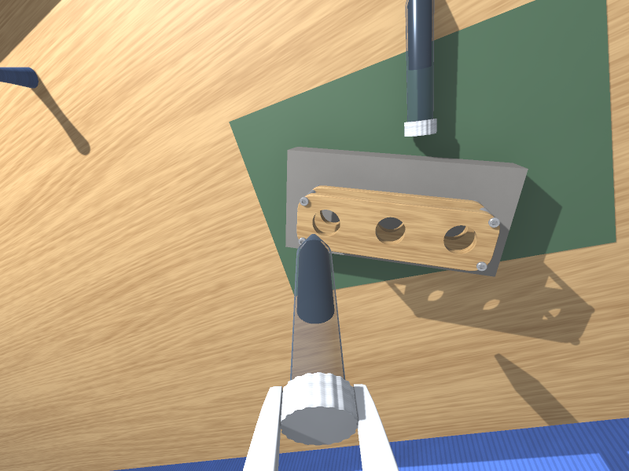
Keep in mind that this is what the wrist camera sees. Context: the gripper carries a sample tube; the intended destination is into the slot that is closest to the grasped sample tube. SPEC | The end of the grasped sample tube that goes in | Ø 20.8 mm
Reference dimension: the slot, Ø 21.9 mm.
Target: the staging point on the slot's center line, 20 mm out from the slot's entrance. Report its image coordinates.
(320, 232)
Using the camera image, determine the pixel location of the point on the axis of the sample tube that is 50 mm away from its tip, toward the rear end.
(315, 291)
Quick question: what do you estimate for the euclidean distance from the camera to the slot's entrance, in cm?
24.0 cm
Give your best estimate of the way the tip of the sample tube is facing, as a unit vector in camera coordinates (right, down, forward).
[-0.01, -0.55, 0.84]
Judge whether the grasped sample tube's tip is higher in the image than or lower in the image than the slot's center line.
higher
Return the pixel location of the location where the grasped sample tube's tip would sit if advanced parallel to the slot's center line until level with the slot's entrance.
(326, 217)
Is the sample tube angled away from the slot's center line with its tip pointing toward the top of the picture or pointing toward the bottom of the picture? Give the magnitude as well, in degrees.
up, 12 deg
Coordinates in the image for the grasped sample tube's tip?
(313, 237)
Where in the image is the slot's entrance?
(326, 223)
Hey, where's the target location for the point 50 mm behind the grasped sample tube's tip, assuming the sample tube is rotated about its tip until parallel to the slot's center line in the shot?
(290, 272)
